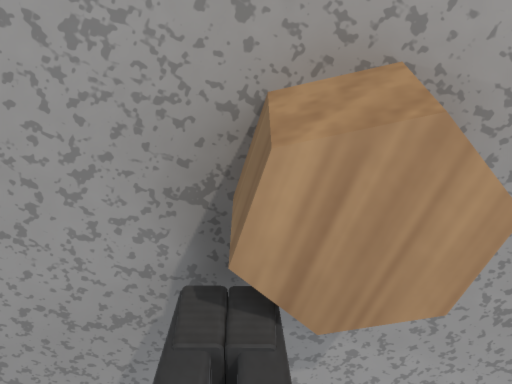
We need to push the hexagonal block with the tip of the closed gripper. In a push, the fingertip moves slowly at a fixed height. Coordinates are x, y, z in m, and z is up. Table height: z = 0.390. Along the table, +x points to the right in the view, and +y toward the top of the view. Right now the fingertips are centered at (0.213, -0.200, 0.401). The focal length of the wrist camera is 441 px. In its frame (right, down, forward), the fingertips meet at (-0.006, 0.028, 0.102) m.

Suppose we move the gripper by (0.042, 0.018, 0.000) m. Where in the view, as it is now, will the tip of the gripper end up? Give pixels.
(428, 257)

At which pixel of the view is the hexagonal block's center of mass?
(357, 204)

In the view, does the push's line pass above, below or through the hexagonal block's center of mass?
Below it

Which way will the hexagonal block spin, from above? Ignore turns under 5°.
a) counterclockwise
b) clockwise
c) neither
a
